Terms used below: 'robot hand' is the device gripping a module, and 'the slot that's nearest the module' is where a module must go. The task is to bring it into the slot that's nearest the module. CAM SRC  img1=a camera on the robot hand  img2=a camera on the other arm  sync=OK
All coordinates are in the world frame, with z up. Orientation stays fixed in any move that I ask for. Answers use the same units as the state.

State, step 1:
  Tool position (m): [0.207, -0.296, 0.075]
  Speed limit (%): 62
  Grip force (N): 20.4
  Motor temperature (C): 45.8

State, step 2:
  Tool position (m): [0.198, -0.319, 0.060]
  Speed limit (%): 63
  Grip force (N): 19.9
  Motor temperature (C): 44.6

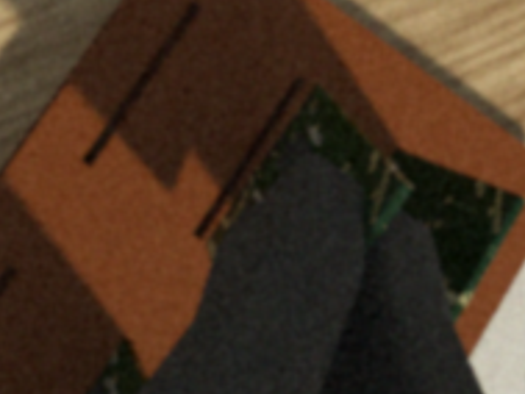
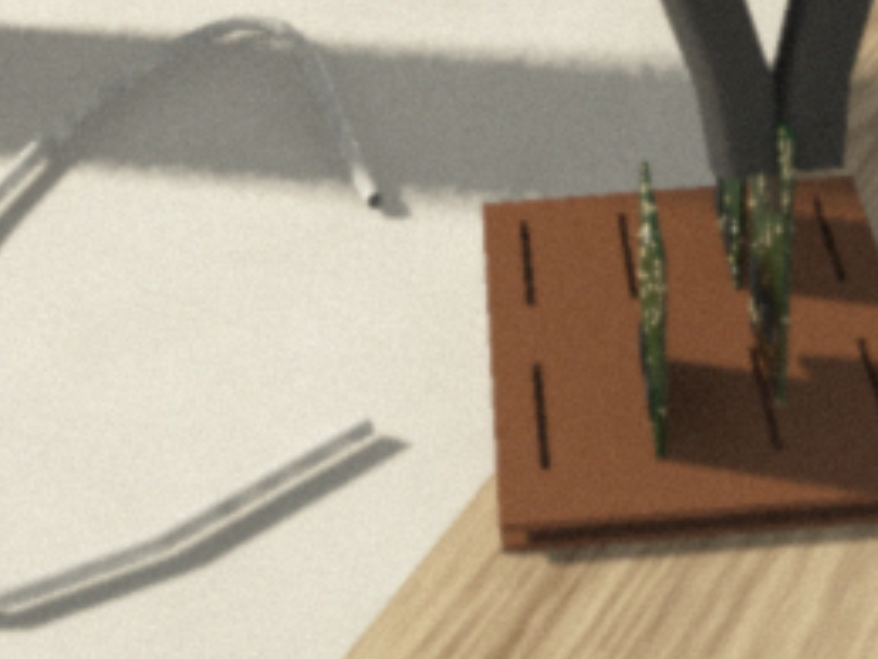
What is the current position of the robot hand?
[0.198, -0.319, 0.060]
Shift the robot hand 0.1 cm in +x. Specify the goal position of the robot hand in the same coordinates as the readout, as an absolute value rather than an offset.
[0.199, -0.319, 0.060]
